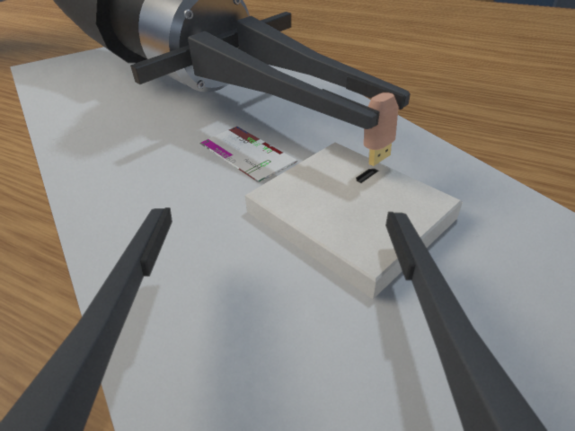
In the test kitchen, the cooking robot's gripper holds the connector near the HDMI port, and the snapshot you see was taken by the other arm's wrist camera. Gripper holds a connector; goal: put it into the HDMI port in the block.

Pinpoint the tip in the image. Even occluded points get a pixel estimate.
(378, 159)
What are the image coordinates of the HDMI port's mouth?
(366, 175)
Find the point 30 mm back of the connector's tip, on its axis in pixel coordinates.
(382, 98)
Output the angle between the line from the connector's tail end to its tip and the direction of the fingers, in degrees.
83°
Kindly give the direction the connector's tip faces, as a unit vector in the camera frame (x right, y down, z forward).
[0.07, 0.81, 0.58]
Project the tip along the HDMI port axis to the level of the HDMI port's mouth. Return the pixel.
(377, 170)
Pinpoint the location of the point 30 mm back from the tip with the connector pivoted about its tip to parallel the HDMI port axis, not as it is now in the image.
(386, 101)
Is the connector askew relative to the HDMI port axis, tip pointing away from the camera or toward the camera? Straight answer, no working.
toward
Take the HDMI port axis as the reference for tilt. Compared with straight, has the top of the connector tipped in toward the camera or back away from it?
It has tipped 5 degrees back away from the camera.
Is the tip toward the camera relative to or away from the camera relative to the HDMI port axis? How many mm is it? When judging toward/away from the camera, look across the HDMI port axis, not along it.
away, 4.8 mm
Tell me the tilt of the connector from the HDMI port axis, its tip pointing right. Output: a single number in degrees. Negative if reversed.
3
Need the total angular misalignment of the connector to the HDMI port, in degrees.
6°
